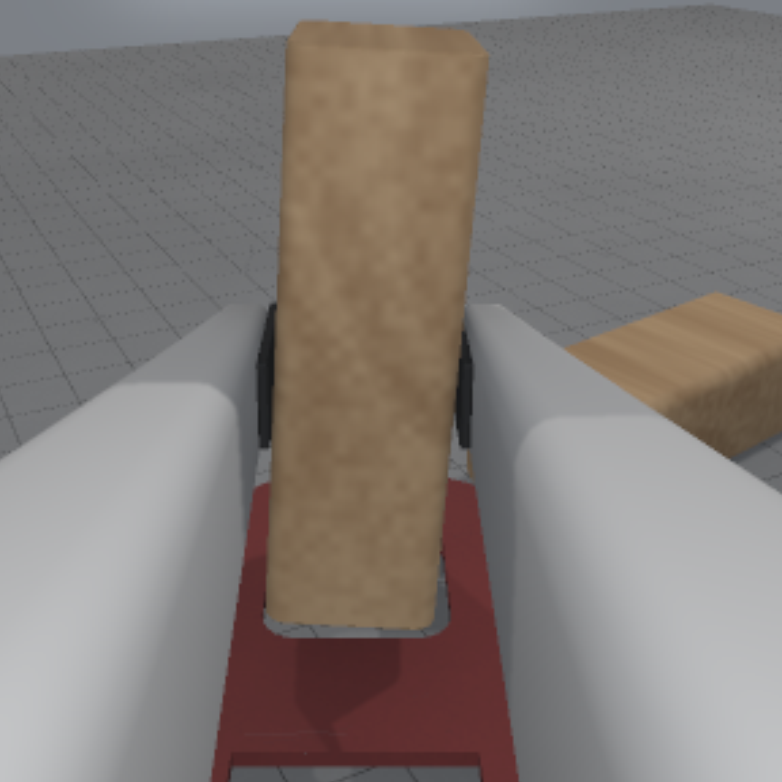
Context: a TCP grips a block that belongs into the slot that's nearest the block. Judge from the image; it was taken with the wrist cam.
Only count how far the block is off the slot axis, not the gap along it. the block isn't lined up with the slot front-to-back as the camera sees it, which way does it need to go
back, away from the camera
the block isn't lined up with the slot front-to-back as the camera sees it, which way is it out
forward, toward the camera
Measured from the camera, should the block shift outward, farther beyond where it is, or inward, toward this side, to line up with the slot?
Outward
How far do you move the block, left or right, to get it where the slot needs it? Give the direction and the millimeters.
0.8 mm right
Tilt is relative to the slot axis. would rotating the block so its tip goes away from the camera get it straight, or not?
yes
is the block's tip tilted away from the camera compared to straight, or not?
no
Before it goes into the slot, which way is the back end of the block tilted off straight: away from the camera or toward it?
The back end is tilted 3° away from the camera.
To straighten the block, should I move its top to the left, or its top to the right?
Top to the left
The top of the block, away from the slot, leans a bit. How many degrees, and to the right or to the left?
4° to the right
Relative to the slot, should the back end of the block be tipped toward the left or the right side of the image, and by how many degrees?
Toward the left side, 4 degrees
